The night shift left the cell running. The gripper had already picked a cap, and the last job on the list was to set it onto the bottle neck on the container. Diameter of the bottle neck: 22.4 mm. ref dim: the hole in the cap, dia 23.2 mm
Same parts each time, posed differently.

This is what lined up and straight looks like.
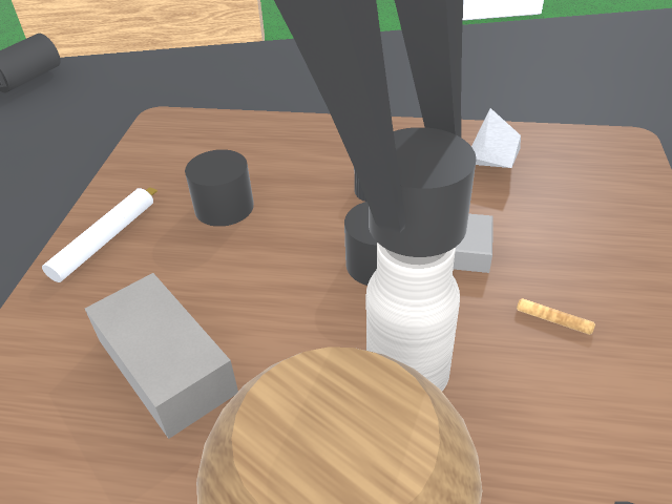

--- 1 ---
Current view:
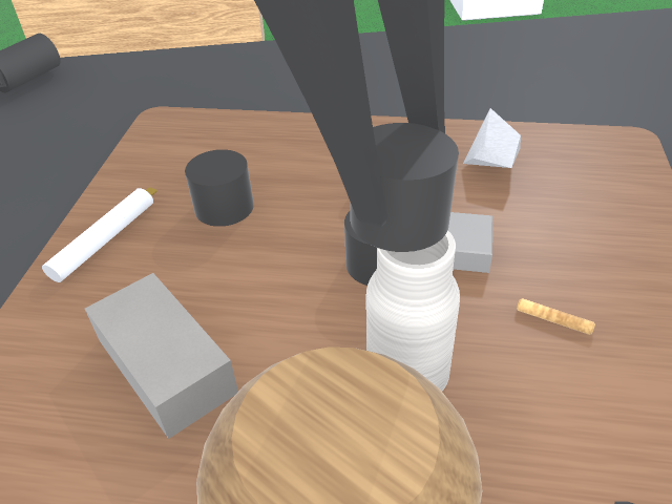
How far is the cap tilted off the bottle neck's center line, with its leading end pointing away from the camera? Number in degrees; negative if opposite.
-2

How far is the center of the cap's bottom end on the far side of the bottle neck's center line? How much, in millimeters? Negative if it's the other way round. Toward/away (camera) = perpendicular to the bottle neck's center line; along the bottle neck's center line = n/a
-0.7

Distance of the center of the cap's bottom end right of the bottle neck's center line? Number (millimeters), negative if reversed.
-5.0
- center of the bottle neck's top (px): (416, 242)

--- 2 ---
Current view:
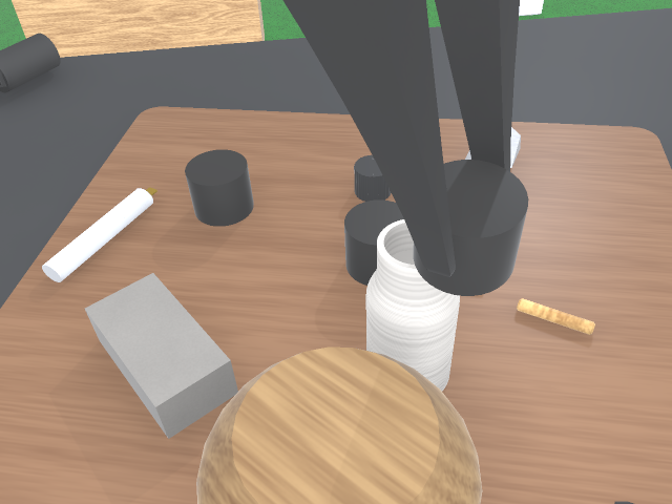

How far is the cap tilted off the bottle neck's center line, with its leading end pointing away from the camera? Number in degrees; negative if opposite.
7

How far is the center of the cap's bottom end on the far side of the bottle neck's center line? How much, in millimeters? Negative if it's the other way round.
-6.7

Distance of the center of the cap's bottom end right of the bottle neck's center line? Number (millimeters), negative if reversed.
13.3
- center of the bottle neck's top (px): (416, 242)

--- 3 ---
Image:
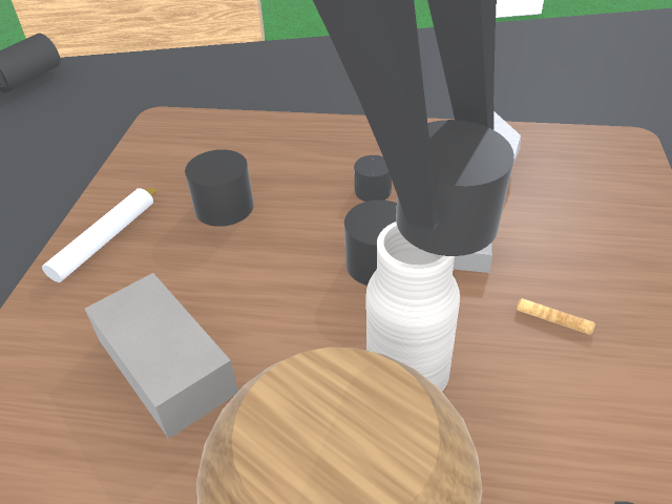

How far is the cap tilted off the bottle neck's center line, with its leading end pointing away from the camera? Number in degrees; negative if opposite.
2

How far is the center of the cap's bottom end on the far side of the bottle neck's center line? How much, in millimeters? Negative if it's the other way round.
-3.3

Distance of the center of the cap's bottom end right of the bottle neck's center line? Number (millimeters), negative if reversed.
7.8
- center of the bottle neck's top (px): (416, 242)

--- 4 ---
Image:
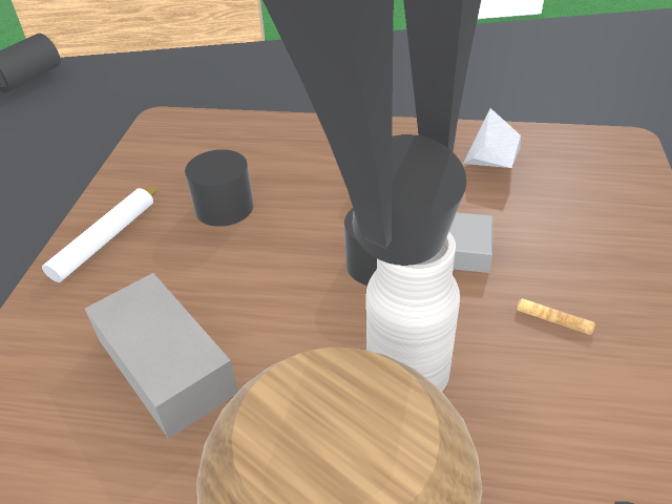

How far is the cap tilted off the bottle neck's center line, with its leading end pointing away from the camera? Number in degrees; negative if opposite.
14

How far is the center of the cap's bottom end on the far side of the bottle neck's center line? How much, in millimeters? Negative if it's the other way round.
2.5

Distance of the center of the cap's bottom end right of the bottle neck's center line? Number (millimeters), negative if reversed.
-4.9
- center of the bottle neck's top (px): (416, 242)

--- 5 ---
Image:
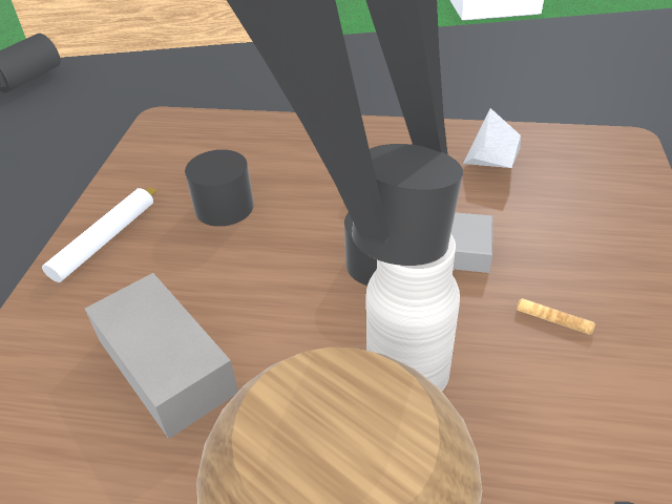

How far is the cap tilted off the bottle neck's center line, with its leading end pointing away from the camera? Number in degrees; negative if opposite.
-10

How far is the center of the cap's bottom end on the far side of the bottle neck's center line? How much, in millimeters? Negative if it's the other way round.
-1.9

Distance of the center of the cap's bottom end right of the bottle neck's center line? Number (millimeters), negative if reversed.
-4.6
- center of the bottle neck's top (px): (416, 242)

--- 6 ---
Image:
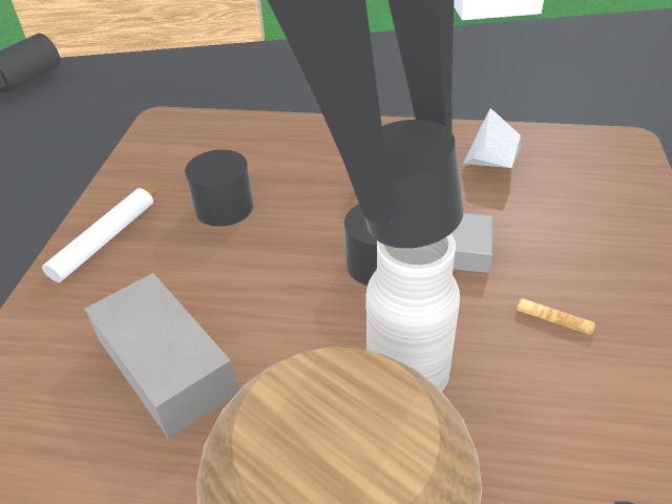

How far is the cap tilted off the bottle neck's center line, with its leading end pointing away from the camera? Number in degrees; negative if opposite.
0

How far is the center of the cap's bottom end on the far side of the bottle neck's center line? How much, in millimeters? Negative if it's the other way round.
2.3

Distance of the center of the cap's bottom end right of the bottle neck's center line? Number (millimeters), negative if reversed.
-0.9
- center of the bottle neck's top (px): (416, 242)

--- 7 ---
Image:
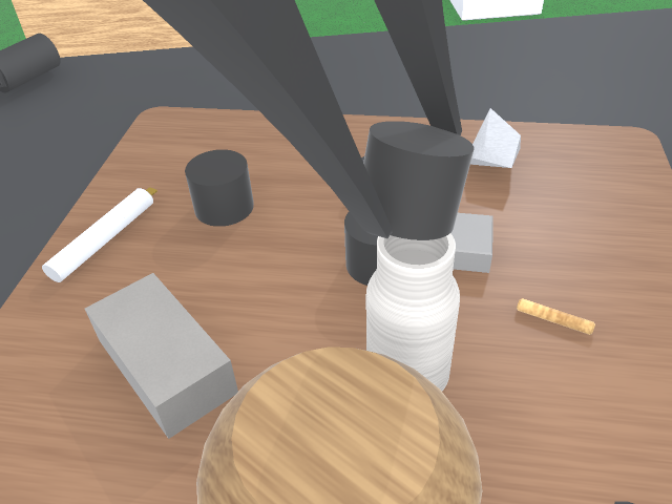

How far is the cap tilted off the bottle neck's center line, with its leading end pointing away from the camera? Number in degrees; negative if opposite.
-16

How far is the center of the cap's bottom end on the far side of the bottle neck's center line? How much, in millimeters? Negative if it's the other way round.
-1.4

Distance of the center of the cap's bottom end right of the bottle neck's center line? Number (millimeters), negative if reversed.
-3.7
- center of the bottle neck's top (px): (416, 242)
